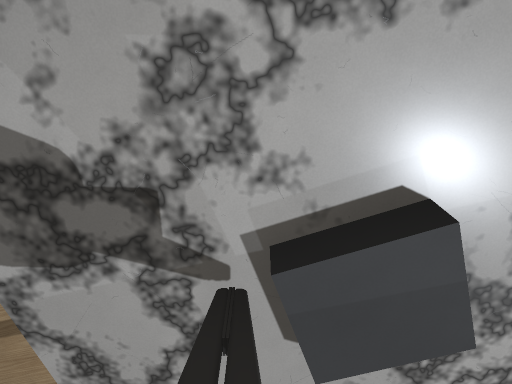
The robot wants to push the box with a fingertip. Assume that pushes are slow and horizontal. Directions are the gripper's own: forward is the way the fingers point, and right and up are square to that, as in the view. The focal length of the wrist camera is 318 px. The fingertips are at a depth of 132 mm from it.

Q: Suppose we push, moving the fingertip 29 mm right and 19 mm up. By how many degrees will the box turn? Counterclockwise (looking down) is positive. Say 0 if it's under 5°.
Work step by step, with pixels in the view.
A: The push goes from (232, 295) to (306, 258).
In the view, it goes mostly right.
The center of mass is at (370, 295).
The push's line passes above the center of mass.
Pushing right, above the center of mass, turns it clockwise.
Answer: -21

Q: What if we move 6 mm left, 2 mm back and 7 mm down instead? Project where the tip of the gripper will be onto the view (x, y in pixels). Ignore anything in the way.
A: (216, 311)

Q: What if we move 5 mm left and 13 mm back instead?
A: (214, 317)

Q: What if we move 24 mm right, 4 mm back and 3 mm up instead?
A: (291, 297)

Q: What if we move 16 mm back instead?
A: (228, 323)
